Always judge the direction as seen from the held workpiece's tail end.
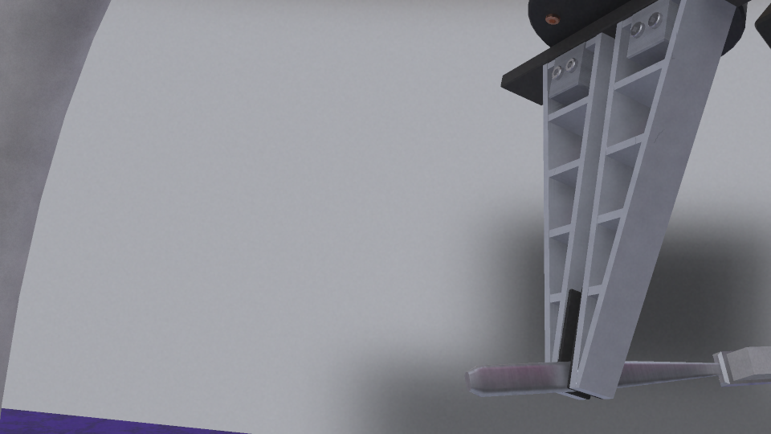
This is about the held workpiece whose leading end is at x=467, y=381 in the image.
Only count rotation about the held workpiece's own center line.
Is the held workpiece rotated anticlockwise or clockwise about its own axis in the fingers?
clockwise
